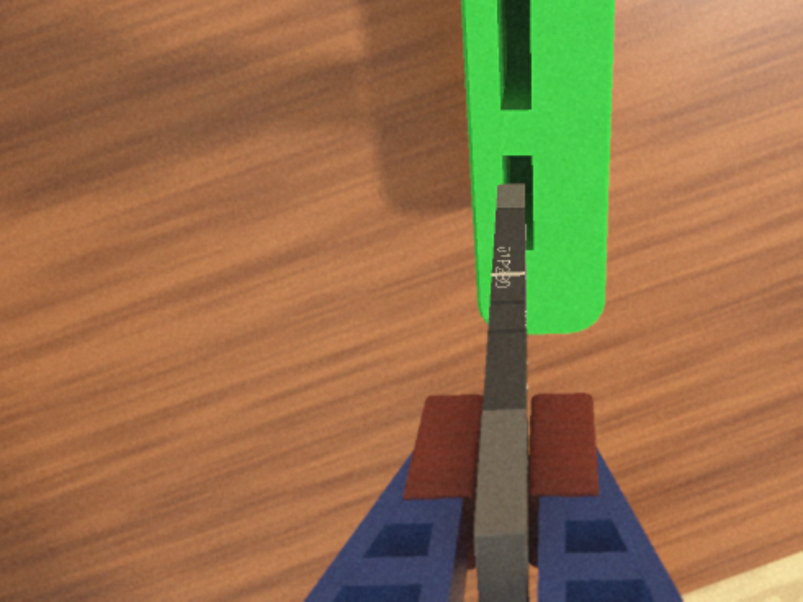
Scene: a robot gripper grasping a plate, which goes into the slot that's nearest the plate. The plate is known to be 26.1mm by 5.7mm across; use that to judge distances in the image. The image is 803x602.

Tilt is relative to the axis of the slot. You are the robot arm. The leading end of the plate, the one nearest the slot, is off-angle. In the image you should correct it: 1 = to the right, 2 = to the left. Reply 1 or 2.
1
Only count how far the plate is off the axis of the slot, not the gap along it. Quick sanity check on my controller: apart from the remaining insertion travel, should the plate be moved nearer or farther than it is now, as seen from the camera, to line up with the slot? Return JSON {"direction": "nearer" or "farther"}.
{"direction": "farther"}
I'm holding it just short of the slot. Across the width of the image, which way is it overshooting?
To the left.
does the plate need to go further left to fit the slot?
no
